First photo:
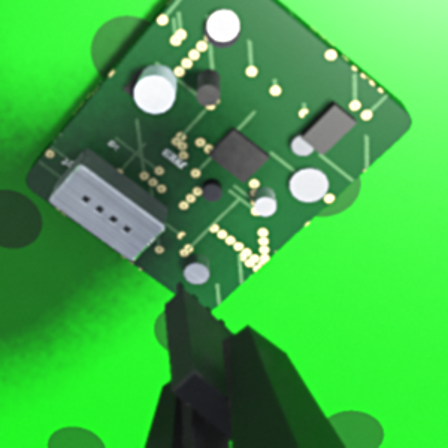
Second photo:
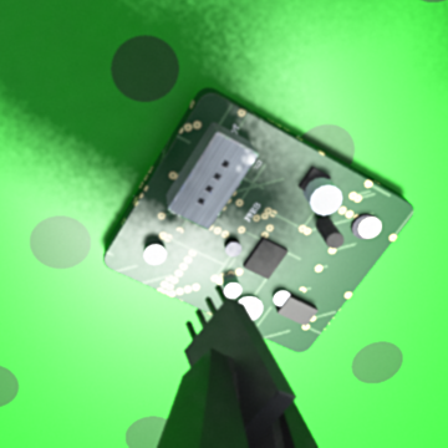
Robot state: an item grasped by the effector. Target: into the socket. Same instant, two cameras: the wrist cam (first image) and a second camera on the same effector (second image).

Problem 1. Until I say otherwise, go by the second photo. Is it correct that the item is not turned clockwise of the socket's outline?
No
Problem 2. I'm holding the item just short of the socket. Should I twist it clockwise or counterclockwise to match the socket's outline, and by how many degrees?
Counterclockwise, 6 degrees.
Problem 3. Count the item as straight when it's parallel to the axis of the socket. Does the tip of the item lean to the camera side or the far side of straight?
It leans to the camera side, by 9°.
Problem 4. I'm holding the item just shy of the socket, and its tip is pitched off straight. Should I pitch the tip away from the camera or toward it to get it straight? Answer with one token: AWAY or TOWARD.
AWAY
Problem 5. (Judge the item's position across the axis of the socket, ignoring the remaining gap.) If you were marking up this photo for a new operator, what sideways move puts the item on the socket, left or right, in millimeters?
Right, 9.3 mm
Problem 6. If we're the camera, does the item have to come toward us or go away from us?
toward us
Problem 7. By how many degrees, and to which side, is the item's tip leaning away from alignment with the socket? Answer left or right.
9 degrees, left
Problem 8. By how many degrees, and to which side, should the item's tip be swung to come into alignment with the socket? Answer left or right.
9 degrees, right
